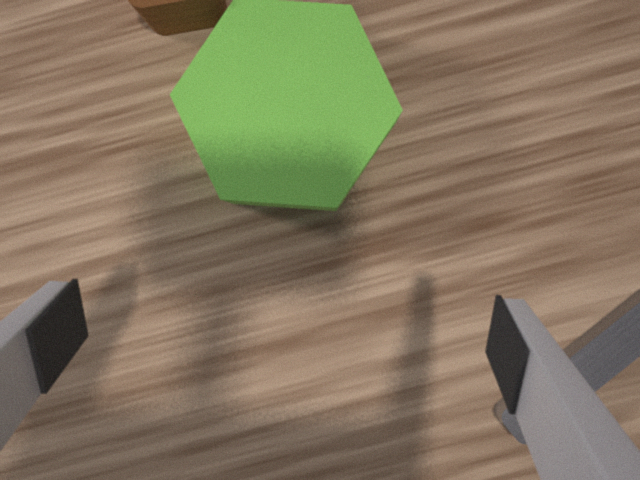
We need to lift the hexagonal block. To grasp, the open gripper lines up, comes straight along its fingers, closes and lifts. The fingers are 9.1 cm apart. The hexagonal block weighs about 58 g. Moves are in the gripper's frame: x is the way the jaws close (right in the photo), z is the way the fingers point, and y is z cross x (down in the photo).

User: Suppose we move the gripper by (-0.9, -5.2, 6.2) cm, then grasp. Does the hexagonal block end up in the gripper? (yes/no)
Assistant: no

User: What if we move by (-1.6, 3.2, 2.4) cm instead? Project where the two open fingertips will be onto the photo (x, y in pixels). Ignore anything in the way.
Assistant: (82, 355) and (395, 368)

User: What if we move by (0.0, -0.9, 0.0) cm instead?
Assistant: (77, 270) and (496, 286)

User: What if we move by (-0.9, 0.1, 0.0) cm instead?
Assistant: (48, 311) and (450, 327)
